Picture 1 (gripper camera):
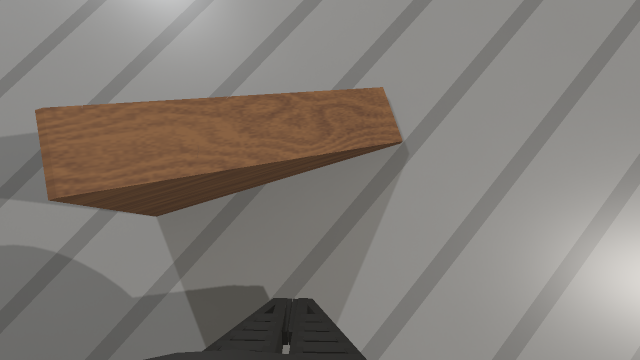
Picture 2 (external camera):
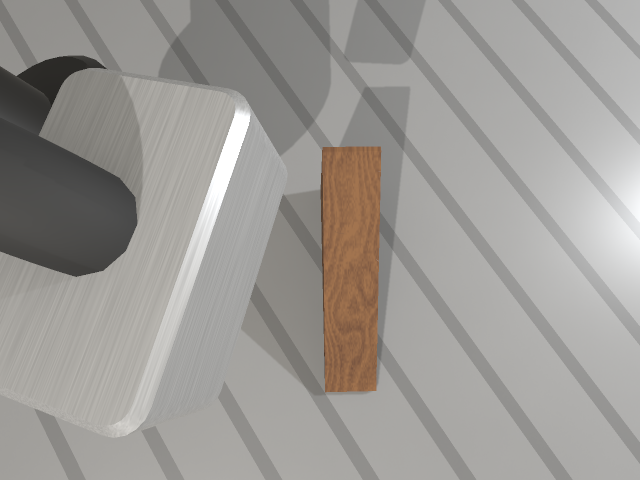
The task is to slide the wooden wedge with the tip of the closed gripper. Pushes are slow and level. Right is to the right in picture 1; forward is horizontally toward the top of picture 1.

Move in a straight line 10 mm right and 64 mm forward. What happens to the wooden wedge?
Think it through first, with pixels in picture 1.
The push goes from [293, 305] to [323, 113].
In picture 1, it goes mostly up.
The center of mass is at [223, 150].
The push's line passes right of the center of mass.
Pushing up, right of the center of mass, turns it counterclockwise.
Answer: It slides, and turns counterclockwise by about 20° (seen from above).
